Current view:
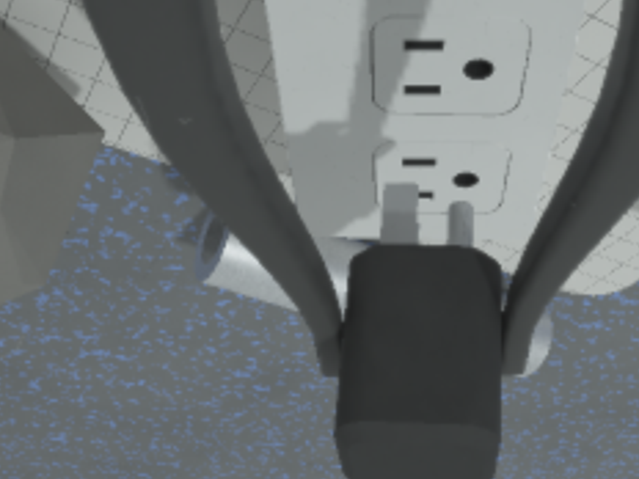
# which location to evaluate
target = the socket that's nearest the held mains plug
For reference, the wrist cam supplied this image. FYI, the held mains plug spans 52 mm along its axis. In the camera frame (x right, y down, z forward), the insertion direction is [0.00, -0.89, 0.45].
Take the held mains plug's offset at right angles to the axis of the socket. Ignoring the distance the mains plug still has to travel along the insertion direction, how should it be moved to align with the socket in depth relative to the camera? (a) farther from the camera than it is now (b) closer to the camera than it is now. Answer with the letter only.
b

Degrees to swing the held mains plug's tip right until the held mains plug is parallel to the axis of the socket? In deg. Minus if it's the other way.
-2

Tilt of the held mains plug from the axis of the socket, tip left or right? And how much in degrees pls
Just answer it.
right, 2 degrees
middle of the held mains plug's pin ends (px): (429, 205)
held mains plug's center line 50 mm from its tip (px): (417, 458)
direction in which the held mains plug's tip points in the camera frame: [0.04, -0.89, 0.45]
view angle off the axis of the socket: 48 degrees
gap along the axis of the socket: 29.6 mm
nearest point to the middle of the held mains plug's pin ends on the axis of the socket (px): (450, 193)
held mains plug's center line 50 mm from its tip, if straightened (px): (430, 458)
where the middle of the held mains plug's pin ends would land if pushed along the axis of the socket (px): (429, 82)
